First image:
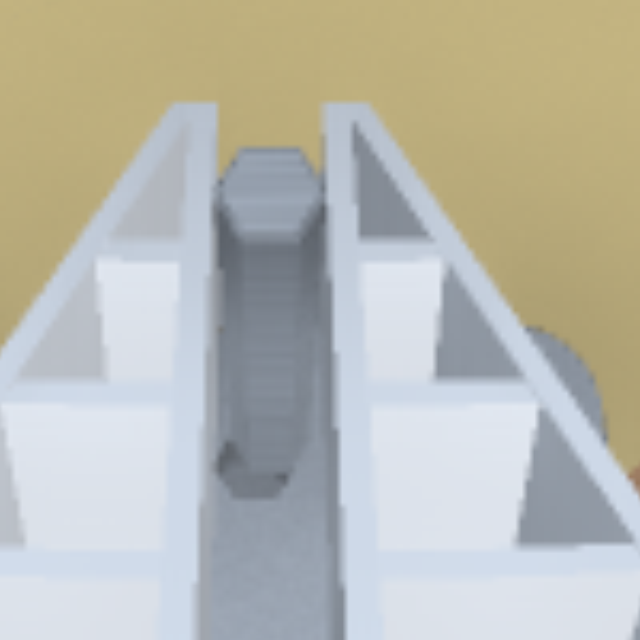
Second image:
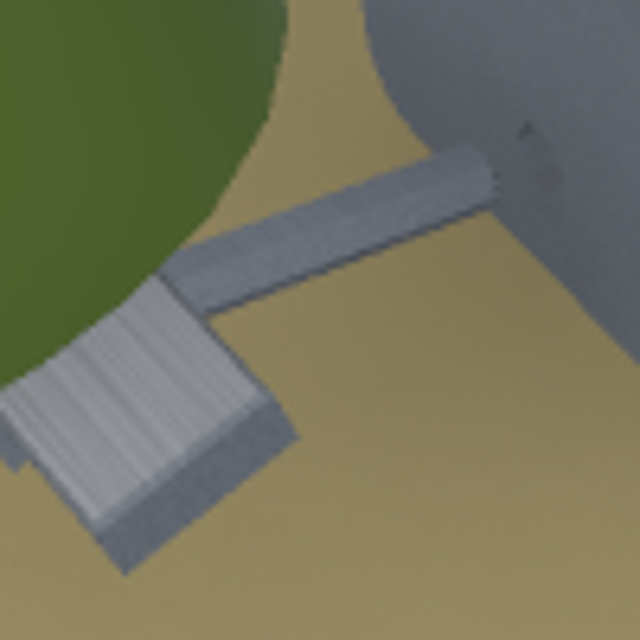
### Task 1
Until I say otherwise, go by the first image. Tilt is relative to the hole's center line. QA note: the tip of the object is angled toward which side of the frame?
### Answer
Right

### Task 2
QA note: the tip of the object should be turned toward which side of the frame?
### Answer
Left

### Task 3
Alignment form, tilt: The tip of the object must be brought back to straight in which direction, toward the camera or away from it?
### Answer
The tip must be brought back 8° toward the camera.

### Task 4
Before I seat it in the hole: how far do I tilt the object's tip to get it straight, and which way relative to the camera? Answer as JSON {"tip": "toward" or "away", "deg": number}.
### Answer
{"tip": "toward", "deg": 8}

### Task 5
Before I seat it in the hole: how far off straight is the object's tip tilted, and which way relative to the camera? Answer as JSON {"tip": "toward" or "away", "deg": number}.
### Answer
{"tip": "away", "deg": 8}

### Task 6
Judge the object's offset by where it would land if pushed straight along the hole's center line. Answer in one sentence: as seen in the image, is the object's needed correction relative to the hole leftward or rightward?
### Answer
Its needed correction is leftward.

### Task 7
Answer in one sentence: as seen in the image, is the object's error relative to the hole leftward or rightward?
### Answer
Its error is rightward.
